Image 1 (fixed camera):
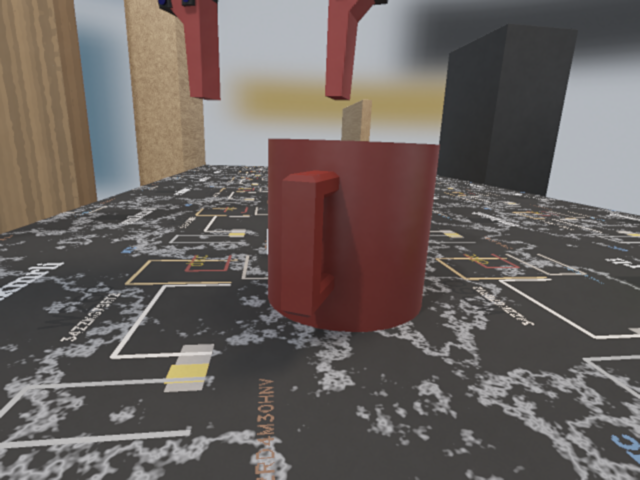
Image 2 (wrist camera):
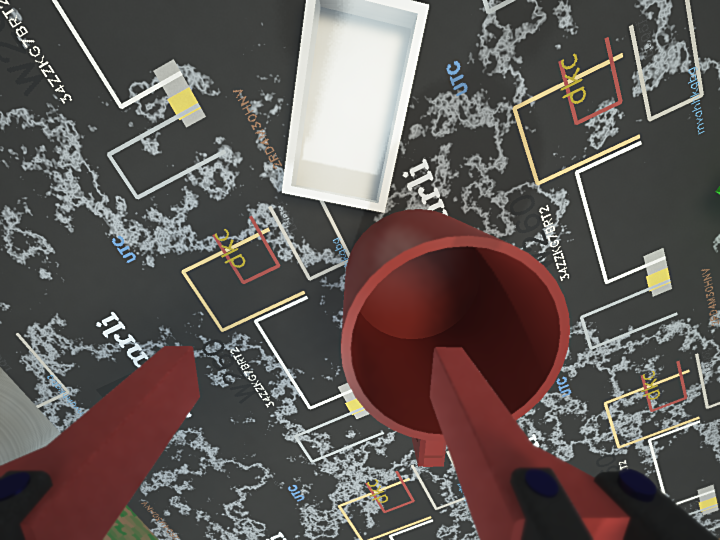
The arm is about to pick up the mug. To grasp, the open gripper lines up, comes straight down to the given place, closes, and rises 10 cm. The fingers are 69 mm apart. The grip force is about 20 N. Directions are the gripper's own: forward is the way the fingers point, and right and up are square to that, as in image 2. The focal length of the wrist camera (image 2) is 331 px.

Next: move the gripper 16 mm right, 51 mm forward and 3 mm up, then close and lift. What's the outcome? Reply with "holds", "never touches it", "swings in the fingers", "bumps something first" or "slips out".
holds

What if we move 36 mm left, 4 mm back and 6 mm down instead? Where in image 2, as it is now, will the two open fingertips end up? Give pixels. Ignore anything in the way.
[64, 400] and [309, 400]

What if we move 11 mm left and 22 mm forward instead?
[193, 336] and [387, 337]

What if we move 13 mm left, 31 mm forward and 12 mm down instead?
[203, 353] and [378, 354]

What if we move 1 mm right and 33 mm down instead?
[212, 462] and [426, 461]

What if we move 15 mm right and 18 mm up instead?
[241, 315] and [487, 317]

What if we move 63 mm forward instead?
[256, 295] and [401, 296]

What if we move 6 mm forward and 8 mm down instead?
[208, 382] and [425, 382]

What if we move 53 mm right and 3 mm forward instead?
[376, 367] and [597, 367]
